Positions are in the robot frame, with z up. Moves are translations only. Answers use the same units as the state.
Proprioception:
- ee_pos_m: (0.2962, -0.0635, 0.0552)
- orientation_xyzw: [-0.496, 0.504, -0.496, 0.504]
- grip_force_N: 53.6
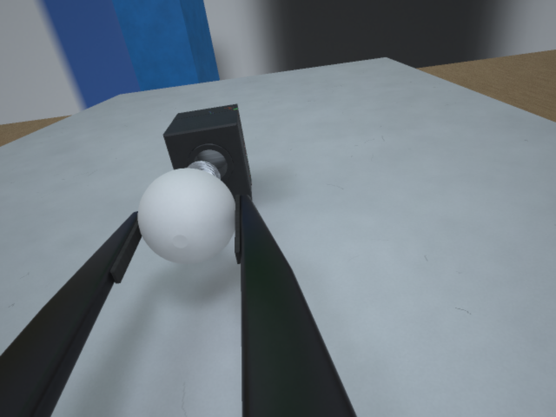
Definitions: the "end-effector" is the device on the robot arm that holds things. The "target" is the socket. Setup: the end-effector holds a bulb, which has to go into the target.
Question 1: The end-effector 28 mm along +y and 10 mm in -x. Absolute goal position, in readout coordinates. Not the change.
(0.2862, -0.0355, 0.0552)
